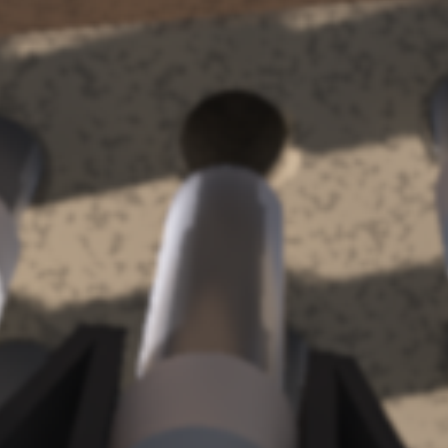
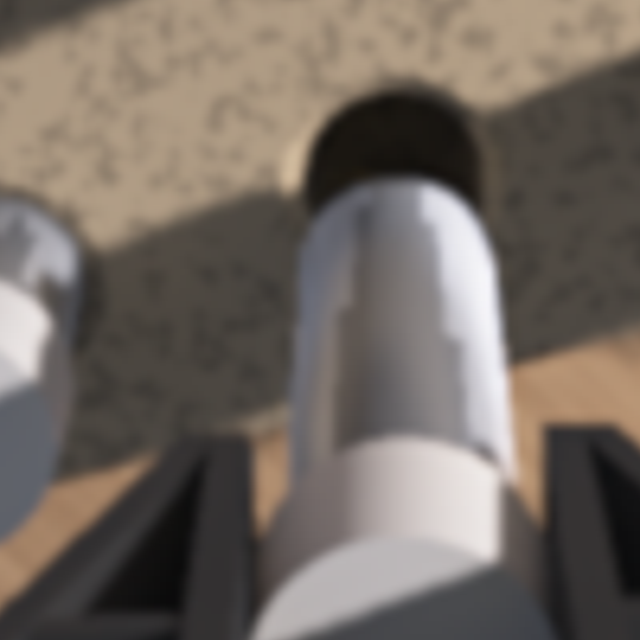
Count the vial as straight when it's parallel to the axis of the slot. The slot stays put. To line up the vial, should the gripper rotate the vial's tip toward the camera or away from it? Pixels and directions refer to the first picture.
Rotate the tip 2° toward the camera.
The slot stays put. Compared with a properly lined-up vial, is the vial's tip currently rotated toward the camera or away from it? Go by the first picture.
The tip is rotated 2° away from the camera.
